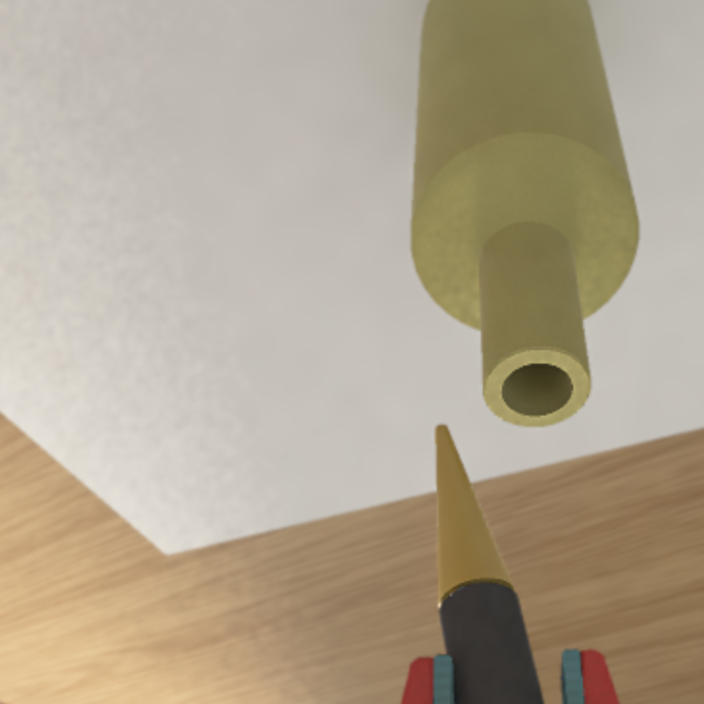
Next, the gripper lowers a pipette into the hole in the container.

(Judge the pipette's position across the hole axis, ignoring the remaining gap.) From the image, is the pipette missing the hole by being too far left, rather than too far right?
Yes
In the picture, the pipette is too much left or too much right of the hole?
Too much left
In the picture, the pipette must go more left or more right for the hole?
More right
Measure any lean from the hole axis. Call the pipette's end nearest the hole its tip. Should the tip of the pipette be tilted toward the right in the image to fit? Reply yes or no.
yes
